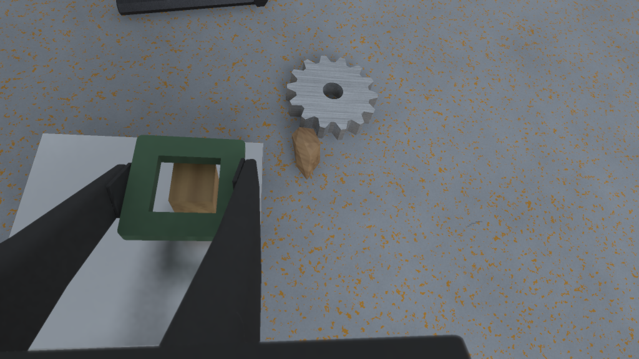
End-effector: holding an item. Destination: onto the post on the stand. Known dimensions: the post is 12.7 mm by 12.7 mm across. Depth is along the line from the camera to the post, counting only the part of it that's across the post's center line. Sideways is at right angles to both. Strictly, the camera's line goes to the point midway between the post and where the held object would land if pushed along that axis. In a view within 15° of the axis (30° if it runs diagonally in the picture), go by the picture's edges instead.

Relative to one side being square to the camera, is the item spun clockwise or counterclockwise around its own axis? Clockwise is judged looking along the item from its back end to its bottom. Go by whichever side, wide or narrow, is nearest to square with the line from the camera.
Clockwise
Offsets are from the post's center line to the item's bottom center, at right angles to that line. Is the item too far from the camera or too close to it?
Too close to the camera, by 4 mm.
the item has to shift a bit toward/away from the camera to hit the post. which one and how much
away, 4 mm
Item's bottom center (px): [188, 189]
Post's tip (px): [192, 181]
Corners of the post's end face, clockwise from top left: [173, 162], [215, 164], [212, 201], [168, 200]
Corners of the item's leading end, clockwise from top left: [141, 142], [245, 147], [240, 241], [120, 240]
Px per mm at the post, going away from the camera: 2.9
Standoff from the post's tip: 3 mm
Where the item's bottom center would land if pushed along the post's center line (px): [190, 194]
